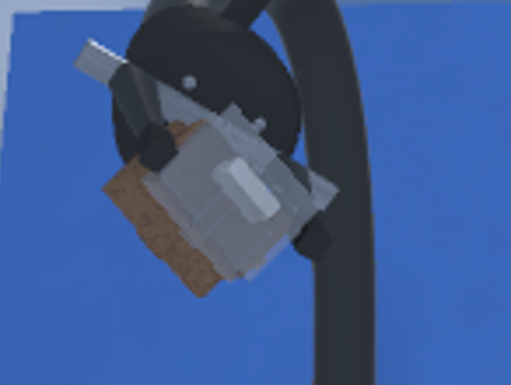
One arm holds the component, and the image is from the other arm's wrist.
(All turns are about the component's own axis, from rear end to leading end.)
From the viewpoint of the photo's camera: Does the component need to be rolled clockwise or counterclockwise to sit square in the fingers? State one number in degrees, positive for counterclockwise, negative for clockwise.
21
